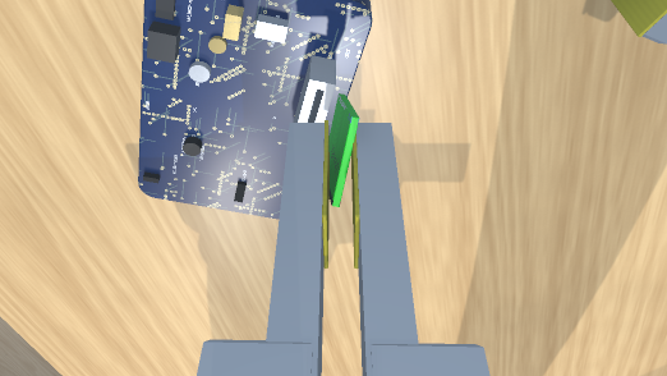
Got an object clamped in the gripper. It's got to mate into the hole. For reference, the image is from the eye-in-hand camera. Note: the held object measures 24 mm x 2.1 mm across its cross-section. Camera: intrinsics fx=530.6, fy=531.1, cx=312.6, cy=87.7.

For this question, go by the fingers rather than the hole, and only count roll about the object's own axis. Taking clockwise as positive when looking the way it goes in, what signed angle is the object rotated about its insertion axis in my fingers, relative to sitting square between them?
13°
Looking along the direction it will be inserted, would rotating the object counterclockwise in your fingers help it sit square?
Yes
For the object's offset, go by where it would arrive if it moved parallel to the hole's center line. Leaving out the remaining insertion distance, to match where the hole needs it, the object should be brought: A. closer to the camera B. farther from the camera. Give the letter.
B
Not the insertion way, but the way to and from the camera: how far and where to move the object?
3.5 mm farther from the camera
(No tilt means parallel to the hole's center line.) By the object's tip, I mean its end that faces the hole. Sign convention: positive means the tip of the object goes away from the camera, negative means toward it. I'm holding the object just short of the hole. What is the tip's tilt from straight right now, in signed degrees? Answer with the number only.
28
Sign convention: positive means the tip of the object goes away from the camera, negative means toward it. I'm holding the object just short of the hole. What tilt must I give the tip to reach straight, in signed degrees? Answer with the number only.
-28
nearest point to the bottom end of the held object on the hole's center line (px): (311, 138)
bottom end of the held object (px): (333, 130)
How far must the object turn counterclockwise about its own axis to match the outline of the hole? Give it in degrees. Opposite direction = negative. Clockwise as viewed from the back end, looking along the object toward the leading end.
-1
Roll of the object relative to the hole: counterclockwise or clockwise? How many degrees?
counterclockwise, 1°
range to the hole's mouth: 17.6 cm
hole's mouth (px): (312, 118)
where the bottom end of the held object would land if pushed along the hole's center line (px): (333, 110)
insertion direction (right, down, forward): [0.04, -0.61, 0.79]
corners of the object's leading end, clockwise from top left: (338, 93), (345, 94), (329, 167), (322, 166)
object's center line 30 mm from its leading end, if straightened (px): (333, 206)
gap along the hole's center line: 9.8 mm
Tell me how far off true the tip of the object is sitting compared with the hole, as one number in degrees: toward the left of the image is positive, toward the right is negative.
5°
